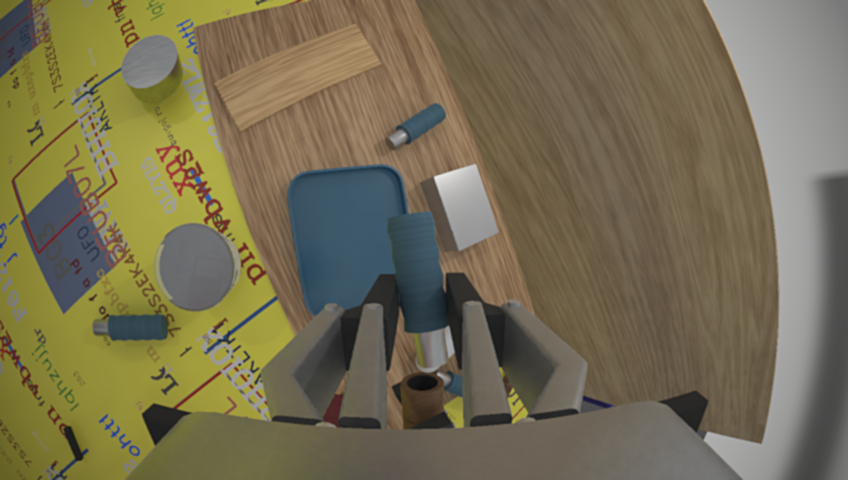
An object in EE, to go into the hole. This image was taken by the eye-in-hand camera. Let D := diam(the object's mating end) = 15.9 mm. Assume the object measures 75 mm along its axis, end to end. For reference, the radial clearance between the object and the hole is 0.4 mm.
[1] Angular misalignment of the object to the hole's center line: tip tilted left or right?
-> right

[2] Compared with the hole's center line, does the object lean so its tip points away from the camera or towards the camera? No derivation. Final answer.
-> towards

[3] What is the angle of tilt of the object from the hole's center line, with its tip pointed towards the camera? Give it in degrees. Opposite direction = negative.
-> 9

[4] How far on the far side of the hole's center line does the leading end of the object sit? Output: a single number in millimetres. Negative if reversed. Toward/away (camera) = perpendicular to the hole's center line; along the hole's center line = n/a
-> -12

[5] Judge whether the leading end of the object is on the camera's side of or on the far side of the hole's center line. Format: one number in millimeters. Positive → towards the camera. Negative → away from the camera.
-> 12

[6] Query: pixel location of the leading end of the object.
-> [433, 362]

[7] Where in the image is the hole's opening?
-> [422, 382]

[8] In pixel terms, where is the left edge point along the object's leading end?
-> [418, 364]

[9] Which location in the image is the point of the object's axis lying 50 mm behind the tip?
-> [417, 266]

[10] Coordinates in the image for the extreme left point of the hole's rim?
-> [407, 382]

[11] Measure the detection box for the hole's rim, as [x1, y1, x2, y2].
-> [407, 375, 437, 390]

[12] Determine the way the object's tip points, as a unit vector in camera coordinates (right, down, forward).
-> [0.16, 0.99, -0.01]

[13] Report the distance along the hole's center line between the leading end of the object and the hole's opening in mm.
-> 19 mm

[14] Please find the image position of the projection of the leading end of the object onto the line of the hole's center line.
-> [421, 352]

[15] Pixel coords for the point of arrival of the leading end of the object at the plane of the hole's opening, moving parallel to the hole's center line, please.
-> [433, 393]

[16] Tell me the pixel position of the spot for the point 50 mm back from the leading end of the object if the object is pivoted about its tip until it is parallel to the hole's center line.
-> [432, 267]
